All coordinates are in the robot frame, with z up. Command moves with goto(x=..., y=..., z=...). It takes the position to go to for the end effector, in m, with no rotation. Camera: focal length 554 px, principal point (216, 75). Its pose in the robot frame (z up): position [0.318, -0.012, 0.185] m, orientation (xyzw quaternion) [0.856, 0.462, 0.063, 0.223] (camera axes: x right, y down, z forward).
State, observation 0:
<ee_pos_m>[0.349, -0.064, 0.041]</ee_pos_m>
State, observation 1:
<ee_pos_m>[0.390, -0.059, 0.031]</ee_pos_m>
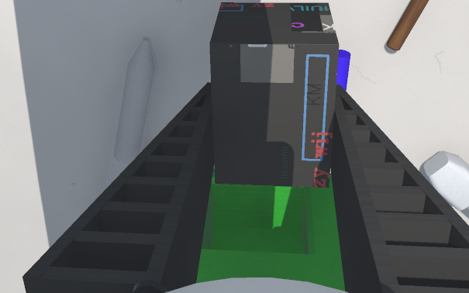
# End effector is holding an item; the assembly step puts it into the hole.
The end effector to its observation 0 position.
goto(x=0.349, y=-0.064, z=0.041)
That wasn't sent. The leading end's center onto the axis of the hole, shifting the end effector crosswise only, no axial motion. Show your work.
Now at [0.390, -0.059, 0.031]
Move by [-0.003, -0.004, -0.004]
x: 0.390 - 0.003 = 0.387
y: -0.059 - 0.004 = -0.063
z: 0.031 - 0.004 = 0.027
Final answer: goto(x=0.387, y=-0.063, z=0.027)
